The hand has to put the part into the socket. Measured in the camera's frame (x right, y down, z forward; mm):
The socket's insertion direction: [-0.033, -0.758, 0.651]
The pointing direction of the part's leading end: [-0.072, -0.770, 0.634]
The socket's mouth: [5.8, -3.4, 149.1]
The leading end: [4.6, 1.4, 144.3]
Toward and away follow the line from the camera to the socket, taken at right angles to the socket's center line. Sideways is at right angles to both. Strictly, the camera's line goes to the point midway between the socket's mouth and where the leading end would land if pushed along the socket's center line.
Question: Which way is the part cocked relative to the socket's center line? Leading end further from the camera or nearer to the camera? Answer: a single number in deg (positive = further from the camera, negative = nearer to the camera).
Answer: -1

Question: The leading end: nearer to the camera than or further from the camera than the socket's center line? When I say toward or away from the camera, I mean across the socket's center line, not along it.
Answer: Nearer

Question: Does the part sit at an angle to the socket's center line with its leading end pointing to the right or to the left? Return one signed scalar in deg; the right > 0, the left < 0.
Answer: -2

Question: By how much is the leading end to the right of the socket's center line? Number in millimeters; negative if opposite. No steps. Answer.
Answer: -1.4
